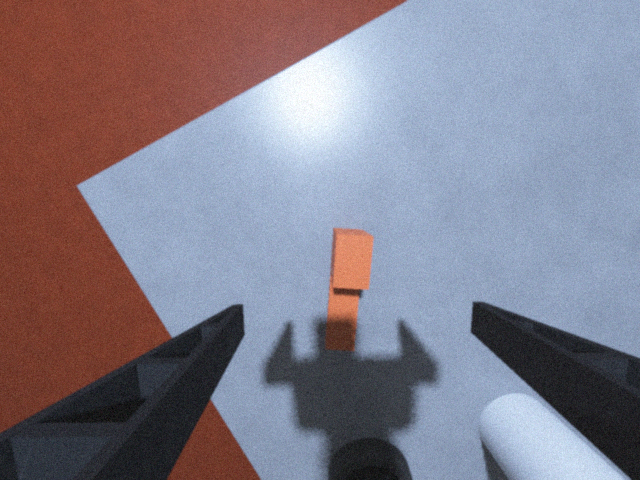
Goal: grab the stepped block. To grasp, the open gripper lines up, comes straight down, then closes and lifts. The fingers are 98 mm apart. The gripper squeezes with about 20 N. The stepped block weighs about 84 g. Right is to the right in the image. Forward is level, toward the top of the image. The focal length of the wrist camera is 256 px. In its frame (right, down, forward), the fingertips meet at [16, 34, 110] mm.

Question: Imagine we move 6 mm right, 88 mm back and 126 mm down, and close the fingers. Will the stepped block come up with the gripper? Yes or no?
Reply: No

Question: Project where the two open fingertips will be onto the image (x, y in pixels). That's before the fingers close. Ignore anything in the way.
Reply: [292, 347] and [394, 346]
